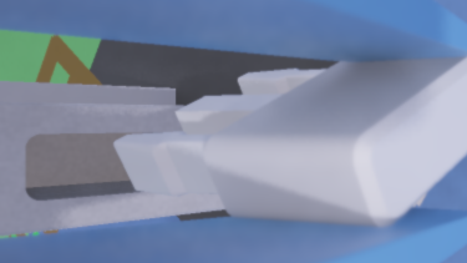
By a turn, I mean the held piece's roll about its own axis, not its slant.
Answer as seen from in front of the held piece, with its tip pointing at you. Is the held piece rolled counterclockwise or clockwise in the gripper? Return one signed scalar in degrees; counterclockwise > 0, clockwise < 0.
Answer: -26
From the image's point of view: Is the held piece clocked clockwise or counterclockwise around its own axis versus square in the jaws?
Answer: counterclockwise
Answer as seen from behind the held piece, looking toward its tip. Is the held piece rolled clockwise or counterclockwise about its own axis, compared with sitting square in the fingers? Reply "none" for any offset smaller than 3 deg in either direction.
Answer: counterclockwise
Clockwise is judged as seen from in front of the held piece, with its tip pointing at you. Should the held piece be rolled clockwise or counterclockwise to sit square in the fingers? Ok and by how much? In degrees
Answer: counterclockwise, 26 deg
